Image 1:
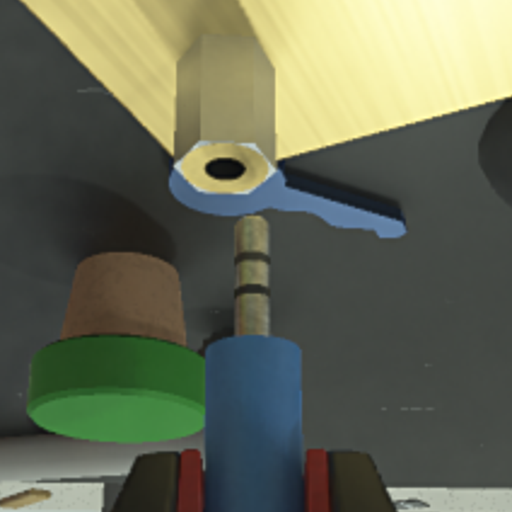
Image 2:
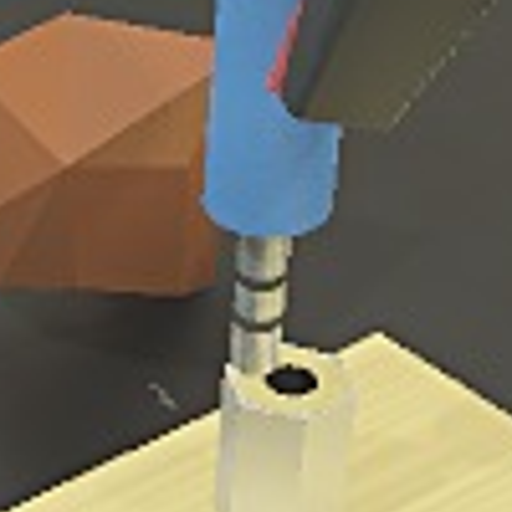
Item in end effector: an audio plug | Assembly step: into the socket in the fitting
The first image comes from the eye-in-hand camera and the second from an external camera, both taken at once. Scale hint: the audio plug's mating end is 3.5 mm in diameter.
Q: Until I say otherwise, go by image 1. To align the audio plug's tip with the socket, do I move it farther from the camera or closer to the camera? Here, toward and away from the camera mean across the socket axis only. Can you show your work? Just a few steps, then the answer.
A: Image 1: tip at (252, 221), socket at (225, 168)
Image 2: tip at (253, 367), socket at (290, 380)
Let g be the gap along the axis, d the offset away from image 1's camera, and s the offset to the right in image 1
s ≈ 2.7 mm
In image 1 it looks 5.1 mm out along the axis: 0.83 g + 0.55 d - 0.01 s = 5.1
In image 2 it looks -2.8 mm across the axis (right is positive): -0.94 d + 0.34 s = -2.8
Solving: g = 3.6 mm, d = 4.0 mm
=> closer
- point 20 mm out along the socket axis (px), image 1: (223, 361)
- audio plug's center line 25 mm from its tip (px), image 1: (253, 466)
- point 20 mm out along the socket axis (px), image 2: (316, 145)
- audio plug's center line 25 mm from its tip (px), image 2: (279, 63)
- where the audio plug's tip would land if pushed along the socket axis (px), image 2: (249, 407)
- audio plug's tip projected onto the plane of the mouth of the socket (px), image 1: (252, 191)
